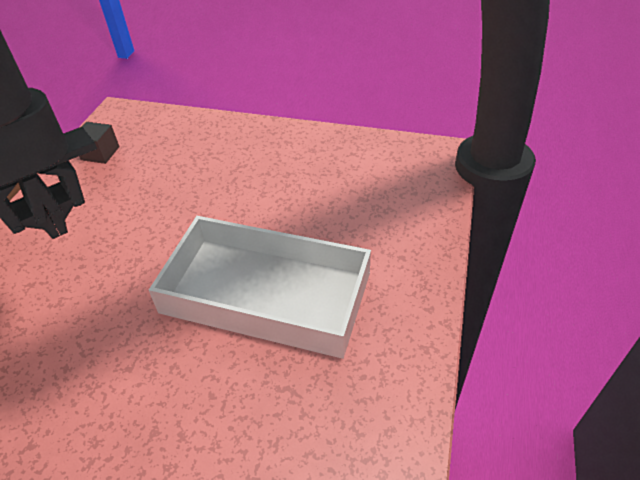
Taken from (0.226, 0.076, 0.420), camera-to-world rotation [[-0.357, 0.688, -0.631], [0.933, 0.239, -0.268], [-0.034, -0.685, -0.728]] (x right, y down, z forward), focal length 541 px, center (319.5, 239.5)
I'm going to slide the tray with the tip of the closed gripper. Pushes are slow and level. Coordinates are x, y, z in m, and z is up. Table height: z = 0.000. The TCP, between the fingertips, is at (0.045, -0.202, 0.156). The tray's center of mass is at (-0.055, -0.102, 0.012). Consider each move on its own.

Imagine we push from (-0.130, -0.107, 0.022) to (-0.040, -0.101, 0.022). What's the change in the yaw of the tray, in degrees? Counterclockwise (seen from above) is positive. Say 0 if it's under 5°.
0

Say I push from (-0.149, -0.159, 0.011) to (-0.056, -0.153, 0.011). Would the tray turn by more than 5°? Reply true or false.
true

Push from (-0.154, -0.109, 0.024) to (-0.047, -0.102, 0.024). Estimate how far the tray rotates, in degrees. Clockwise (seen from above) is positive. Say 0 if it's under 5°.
0

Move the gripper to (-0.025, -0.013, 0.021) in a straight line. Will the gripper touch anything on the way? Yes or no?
Yes

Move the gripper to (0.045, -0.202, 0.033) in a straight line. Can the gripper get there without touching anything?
Yes.

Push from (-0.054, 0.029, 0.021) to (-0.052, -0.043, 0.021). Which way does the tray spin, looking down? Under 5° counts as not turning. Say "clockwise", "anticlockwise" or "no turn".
no turn
